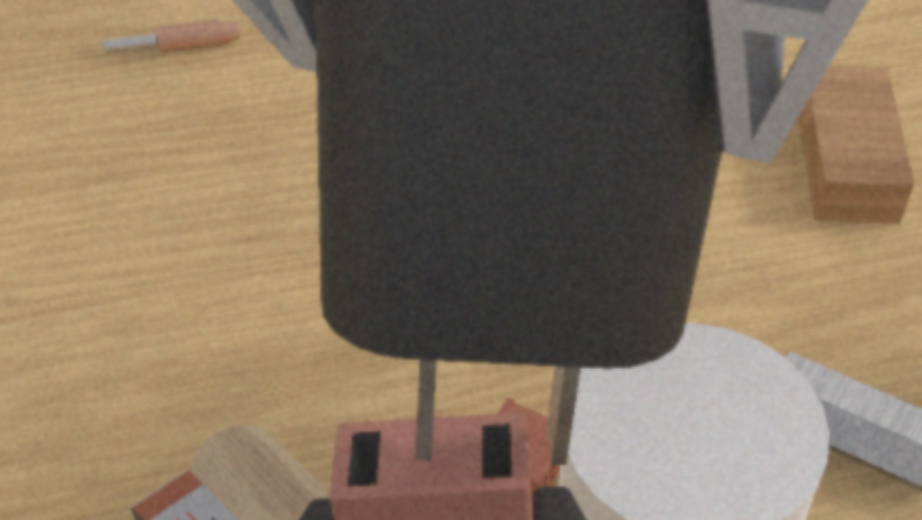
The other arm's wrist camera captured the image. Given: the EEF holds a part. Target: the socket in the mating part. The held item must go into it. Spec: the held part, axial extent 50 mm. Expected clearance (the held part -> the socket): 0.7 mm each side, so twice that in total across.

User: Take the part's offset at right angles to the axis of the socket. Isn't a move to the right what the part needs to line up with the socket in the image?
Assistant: No

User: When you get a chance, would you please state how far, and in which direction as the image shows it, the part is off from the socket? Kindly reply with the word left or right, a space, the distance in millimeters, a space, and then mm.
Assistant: right 6 mm

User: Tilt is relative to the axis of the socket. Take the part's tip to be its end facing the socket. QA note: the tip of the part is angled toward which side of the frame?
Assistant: Left

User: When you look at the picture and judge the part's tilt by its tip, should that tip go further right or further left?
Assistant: The tip should go further right.

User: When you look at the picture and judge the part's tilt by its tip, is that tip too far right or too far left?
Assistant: The tip is too far left.
